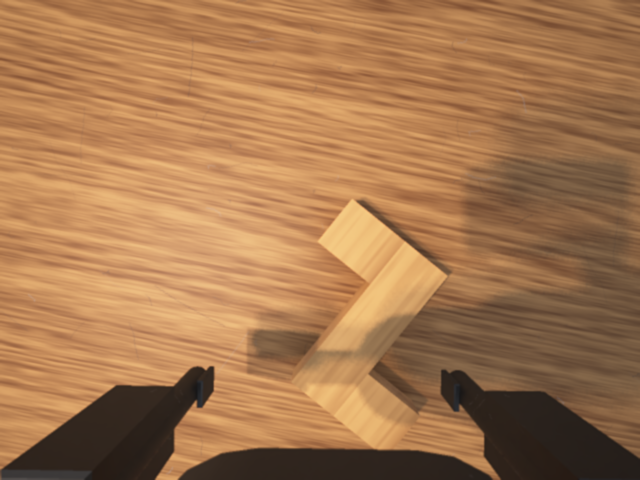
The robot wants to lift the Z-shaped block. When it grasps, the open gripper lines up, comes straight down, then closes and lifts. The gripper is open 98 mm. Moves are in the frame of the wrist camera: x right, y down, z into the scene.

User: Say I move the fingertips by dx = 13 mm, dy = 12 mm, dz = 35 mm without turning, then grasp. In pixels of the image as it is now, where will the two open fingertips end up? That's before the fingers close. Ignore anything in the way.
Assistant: [260, 371] and [439, 374]

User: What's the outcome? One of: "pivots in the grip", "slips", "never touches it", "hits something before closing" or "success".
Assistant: success
